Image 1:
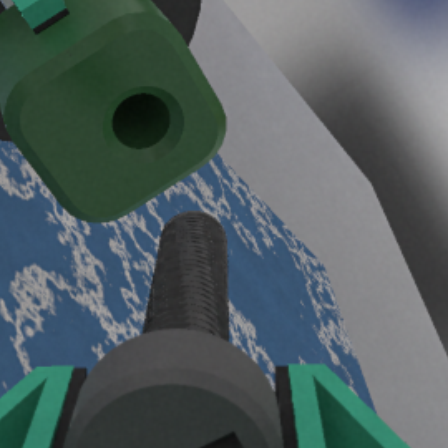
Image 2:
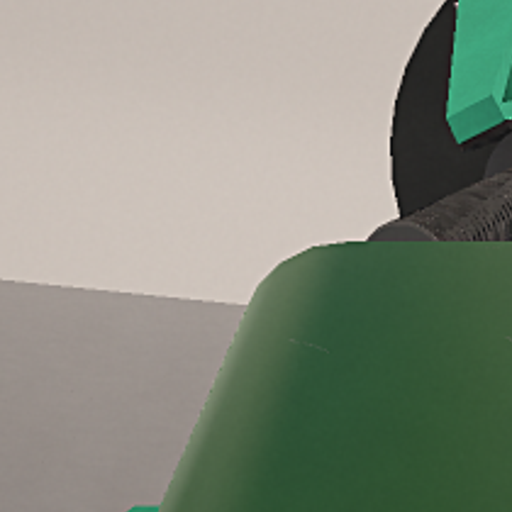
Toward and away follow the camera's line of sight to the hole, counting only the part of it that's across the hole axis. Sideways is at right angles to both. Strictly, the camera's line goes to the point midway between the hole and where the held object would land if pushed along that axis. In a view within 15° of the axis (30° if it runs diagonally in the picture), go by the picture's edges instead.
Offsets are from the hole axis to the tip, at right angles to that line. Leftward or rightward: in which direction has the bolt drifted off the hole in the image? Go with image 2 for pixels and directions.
Leftward
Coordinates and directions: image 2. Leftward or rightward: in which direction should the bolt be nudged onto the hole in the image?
Rightward
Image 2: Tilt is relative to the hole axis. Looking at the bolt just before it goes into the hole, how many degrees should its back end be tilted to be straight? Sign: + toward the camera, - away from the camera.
+7°
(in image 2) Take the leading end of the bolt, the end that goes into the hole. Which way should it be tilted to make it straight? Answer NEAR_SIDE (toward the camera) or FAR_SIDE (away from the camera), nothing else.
FAR_SIDE
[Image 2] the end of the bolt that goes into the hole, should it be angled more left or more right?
right
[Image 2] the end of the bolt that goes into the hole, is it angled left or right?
left
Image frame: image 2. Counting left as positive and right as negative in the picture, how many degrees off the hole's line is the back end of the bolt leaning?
-19°
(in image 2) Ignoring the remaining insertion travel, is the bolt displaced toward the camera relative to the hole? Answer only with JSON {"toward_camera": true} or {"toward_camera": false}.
{"toward_camera": false}
